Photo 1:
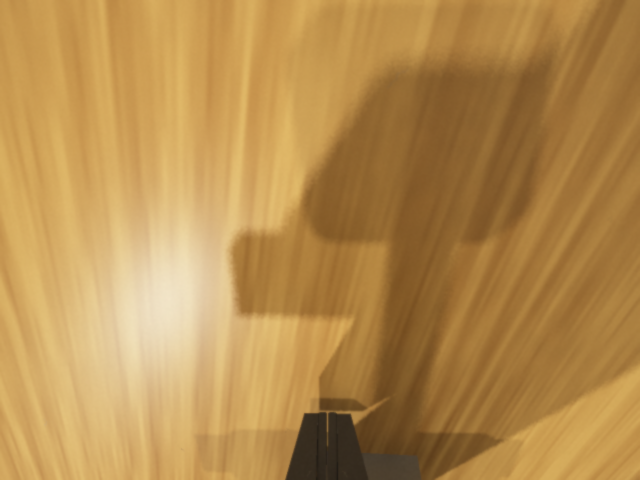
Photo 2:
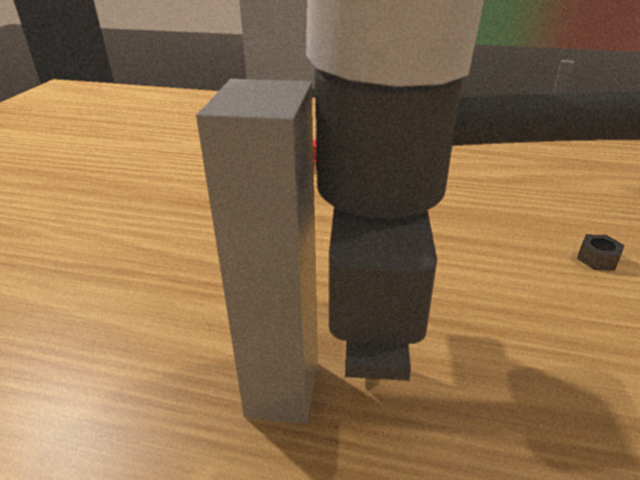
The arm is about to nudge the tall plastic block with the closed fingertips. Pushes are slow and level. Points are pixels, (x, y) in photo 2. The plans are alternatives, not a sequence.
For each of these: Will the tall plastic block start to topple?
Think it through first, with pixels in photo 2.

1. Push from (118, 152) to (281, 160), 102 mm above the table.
Center of mass: (273, 272)
The push is 102 mm up, and the edge of the base is 12 mm past the center of mass.
Tipping takes table friction over about 0.1, and most tables have more.
Answer: Yes

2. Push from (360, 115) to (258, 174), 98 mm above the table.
Center of mass: (273, 272)
The push is 98 mm up, and the edge of the base is 18 mm past the center of mass.
Tipping takes table friction over about 0.2, and most tables have more.
Answer: Yes
